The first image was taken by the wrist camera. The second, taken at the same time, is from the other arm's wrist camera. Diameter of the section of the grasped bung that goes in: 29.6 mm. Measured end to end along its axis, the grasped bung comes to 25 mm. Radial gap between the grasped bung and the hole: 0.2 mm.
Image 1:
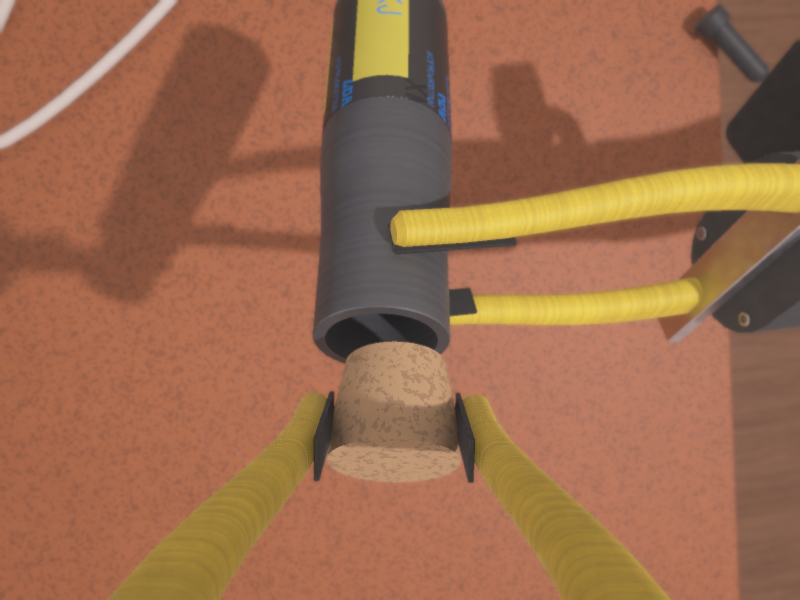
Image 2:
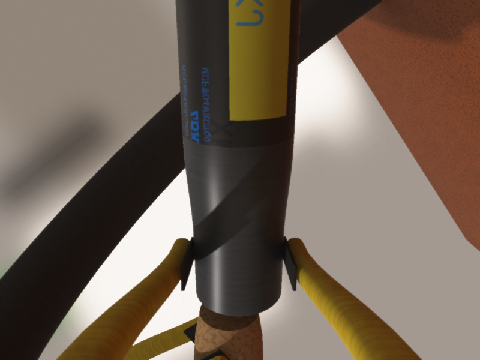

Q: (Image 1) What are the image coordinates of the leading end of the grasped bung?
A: [395, 365]

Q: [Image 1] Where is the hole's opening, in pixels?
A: [381, 341]

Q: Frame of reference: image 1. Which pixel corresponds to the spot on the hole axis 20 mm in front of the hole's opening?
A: [379, 412]

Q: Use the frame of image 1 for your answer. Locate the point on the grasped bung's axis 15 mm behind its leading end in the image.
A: [394, 421]

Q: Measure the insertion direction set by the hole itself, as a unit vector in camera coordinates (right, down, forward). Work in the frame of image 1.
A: [0.01, -0.86, 0.51]

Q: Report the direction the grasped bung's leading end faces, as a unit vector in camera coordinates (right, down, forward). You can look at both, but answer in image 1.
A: [0.01, -0.85, 0.53]

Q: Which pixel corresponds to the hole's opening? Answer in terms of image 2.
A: [238, 288]

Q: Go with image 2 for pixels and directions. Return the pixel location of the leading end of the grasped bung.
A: [229, 310]

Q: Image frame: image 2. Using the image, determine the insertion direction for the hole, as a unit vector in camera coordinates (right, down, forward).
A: [0.00, -0.93, -0.36]

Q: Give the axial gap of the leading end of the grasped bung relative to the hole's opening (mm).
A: 8.7

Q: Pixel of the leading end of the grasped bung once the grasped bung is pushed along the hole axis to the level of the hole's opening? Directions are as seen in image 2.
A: [228, 293]

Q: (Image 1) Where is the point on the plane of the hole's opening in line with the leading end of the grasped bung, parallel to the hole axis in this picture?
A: [396, 335]

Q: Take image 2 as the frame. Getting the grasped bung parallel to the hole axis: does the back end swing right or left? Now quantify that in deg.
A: 1° right

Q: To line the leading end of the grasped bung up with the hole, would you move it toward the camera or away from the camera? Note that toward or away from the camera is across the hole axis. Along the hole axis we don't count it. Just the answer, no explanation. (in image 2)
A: Away

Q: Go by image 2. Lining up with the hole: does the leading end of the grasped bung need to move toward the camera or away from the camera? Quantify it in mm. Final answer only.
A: 3.1 mm away
